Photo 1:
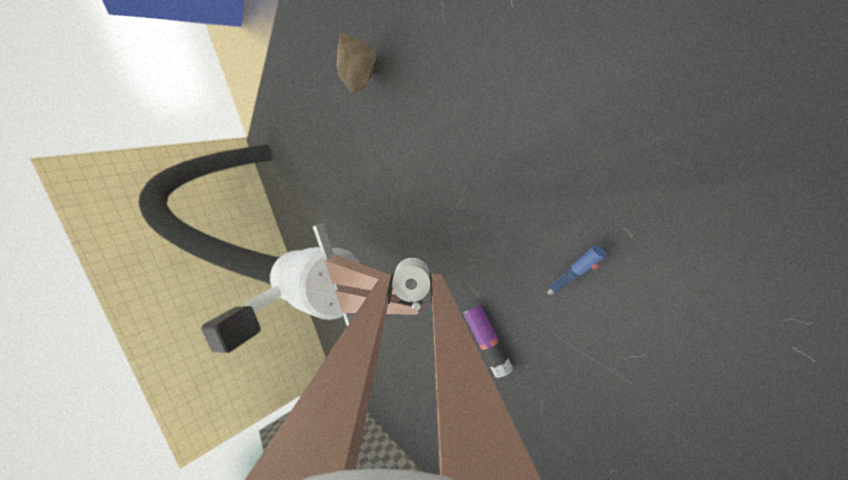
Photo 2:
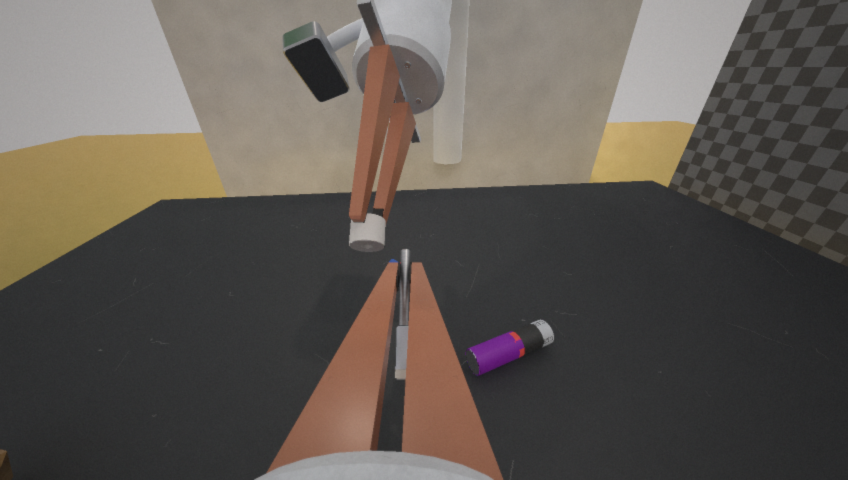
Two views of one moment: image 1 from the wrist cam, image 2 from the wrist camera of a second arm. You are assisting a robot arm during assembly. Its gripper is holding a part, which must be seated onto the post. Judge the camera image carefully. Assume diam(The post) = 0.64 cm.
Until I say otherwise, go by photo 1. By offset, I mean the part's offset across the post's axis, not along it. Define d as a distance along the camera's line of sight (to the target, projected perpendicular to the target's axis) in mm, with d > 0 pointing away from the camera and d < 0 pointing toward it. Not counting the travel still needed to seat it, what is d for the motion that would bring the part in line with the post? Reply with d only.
25
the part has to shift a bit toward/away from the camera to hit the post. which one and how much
away, 25 mm
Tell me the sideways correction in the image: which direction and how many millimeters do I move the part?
Right, 5 mm
